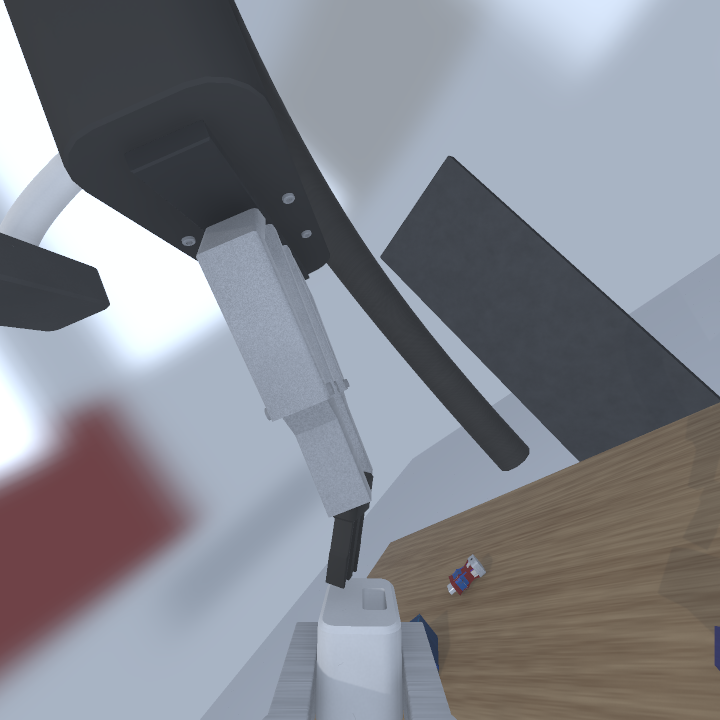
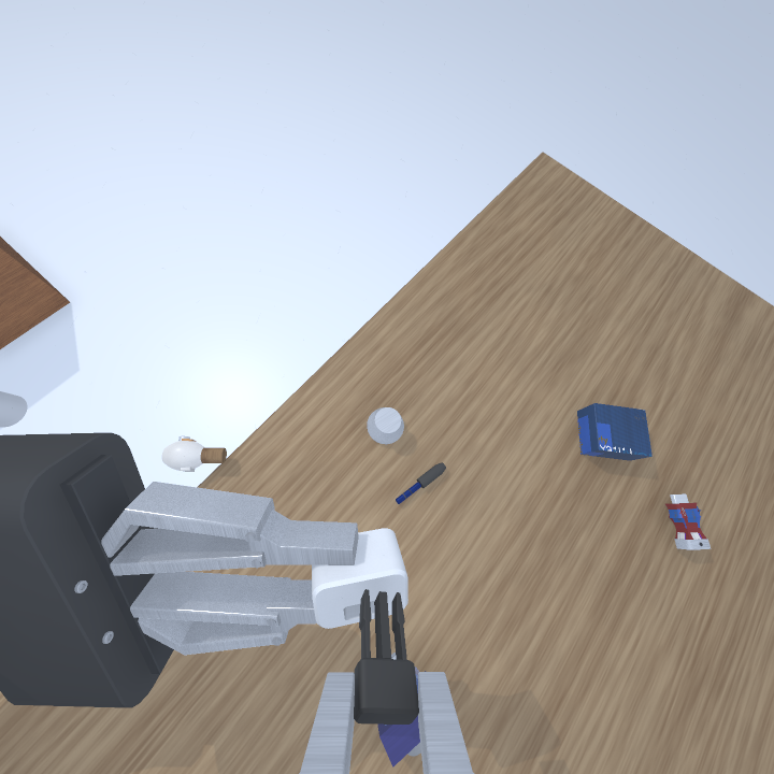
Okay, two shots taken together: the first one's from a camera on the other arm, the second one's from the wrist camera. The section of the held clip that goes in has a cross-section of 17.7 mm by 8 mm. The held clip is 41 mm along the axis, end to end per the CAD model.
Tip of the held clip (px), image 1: [341, 576]
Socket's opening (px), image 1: [374, 598]
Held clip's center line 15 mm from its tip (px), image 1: [347, 538]
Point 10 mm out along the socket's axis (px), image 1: [374, 569]
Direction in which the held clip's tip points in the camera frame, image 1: [-0.14, 0.99, -0.10]
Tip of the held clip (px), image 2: [380, 596]
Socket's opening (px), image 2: [364, 609]
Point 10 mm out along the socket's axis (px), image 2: [368, 631]
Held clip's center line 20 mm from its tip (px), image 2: [383, 647]
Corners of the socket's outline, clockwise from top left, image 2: [343, 607], [384, 598], [385, 612], [344, 621]
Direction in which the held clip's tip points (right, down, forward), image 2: [-0.07, -0.51, 0.86]
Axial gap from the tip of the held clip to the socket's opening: 5.1 mm
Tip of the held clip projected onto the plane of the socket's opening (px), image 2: [378, 586]
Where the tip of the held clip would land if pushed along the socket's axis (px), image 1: [341, 589]

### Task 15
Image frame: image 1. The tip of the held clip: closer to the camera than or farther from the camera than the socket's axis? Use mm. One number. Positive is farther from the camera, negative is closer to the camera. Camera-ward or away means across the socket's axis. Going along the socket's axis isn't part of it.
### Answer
+7.3

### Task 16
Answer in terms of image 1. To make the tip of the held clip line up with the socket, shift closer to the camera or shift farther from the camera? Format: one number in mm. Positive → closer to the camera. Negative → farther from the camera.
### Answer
+7.3

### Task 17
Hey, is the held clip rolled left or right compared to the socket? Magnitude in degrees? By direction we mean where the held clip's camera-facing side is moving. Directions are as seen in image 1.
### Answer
17 degrees left

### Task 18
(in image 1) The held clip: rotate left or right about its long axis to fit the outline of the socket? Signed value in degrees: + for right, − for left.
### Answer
+17

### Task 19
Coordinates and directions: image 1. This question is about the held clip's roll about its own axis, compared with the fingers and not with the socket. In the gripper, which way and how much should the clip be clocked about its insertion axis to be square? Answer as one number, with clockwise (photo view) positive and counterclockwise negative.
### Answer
-16°

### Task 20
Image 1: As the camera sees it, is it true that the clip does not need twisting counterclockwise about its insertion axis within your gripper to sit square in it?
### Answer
No

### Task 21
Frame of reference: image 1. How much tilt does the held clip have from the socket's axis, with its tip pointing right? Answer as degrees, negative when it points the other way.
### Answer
-8

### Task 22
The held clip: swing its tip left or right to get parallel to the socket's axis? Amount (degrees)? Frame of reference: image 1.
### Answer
8 degrees right

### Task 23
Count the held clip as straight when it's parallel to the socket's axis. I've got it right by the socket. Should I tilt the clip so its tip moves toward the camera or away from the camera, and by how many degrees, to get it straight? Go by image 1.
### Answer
Tip toward the camera, 8°

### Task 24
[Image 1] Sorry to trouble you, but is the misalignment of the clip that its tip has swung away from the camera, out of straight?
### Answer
Yes

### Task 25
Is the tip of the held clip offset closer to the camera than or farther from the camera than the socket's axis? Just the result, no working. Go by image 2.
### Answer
Closer
